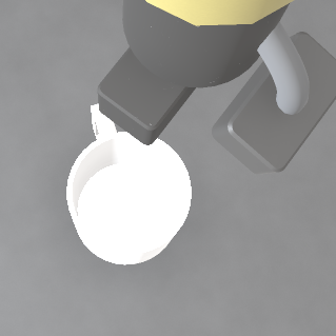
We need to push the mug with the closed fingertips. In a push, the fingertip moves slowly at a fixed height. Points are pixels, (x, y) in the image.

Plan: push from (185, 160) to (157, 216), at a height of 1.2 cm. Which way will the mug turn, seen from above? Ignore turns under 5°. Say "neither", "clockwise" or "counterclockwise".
clockwise
